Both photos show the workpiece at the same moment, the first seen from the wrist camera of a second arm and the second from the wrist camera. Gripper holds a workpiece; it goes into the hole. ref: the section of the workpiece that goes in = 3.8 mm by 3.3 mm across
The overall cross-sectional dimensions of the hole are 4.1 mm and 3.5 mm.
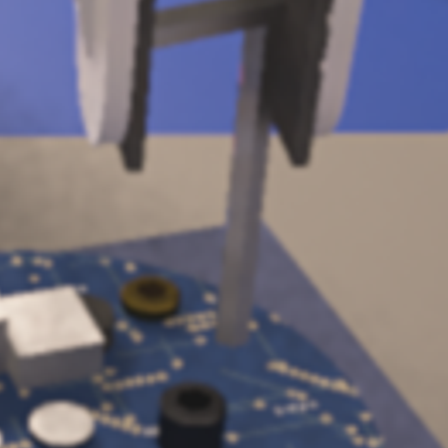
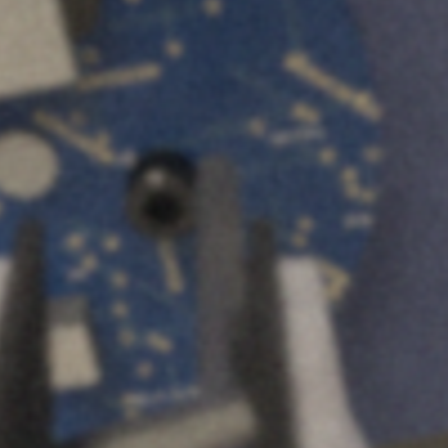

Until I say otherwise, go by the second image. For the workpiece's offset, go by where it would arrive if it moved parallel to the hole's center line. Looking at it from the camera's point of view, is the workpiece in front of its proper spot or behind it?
front
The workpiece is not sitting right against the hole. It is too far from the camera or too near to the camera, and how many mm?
Too near to the camera, by 5.5 mm.
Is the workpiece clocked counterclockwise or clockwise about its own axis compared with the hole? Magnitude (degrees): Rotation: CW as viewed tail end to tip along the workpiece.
Unclear from this view: probably between 10 degrees clockwise and 18 degrees counterclockwise. A closer look or another angle would help.
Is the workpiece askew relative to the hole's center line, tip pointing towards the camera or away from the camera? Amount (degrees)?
away, 1 degree
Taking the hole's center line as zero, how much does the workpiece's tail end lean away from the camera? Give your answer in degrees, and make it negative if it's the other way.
-1
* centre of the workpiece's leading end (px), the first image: (231, 338)
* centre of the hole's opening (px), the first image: (194, 399)
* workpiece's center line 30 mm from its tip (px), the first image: (258, 72)
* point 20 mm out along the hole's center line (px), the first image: (210, 231)
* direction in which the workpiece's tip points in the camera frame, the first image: [-0.05, 0.83, 0.56]
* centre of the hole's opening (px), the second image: (162, 210)
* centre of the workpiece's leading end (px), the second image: (216, 170)
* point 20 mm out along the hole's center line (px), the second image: (158, 332)
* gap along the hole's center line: 0.33 cm
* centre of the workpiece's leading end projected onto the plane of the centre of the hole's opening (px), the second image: (216, 154)
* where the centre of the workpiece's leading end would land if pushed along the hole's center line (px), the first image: (228, 364)
